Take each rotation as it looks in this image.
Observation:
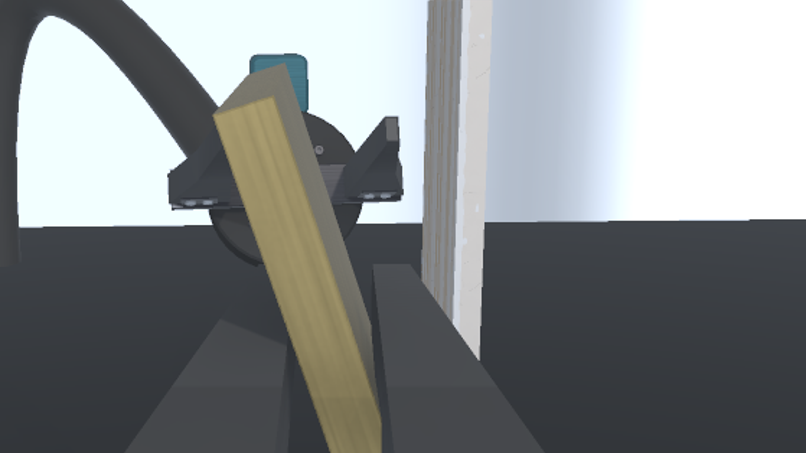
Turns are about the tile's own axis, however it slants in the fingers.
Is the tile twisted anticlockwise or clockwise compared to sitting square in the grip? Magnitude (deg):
18° anticlockwise
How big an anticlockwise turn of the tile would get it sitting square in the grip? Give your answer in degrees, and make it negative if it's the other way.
-18
